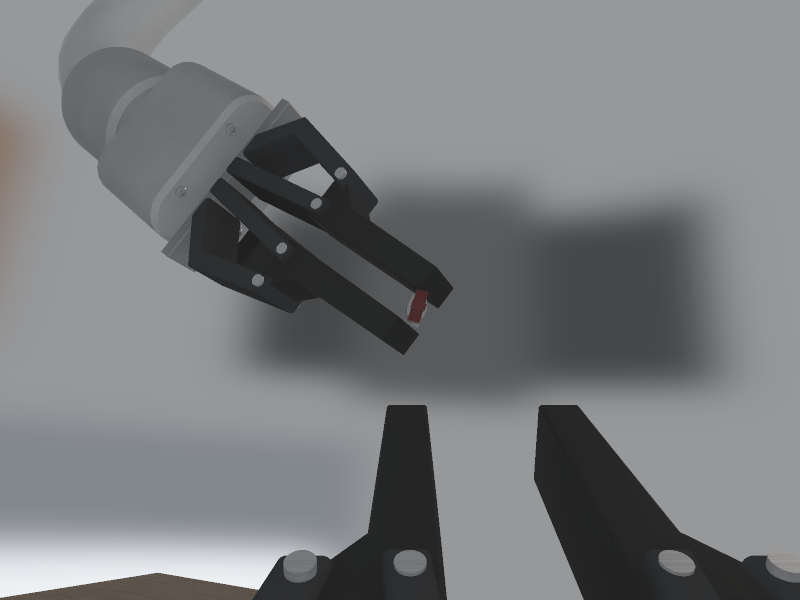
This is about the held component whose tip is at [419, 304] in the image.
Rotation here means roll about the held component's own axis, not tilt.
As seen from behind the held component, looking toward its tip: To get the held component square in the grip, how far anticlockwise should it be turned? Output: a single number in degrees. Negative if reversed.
19
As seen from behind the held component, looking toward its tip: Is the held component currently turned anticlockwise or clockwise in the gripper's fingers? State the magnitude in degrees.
19° clockwise
